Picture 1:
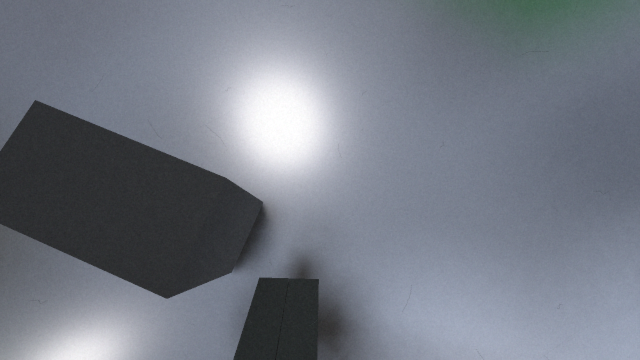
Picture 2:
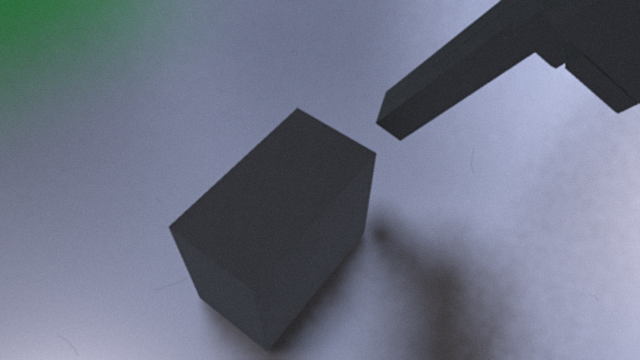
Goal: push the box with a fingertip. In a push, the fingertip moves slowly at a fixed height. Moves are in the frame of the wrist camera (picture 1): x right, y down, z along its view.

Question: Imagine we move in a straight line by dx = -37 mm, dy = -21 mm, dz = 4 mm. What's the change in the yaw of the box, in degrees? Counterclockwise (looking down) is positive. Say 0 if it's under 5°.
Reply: 0

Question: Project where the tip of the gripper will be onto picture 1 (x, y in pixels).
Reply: (188, 232)

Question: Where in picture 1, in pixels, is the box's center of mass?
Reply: (153, 203)

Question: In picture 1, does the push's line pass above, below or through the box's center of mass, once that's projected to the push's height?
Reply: Through it

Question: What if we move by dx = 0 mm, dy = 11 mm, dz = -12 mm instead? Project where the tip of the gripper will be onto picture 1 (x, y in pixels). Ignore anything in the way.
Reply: (285, 344)

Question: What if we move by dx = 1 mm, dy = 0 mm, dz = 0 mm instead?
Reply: (292, 293)

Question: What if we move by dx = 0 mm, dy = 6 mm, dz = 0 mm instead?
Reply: (289, 311)

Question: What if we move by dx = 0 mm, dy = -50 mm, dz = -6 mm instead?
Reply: (287, 147)
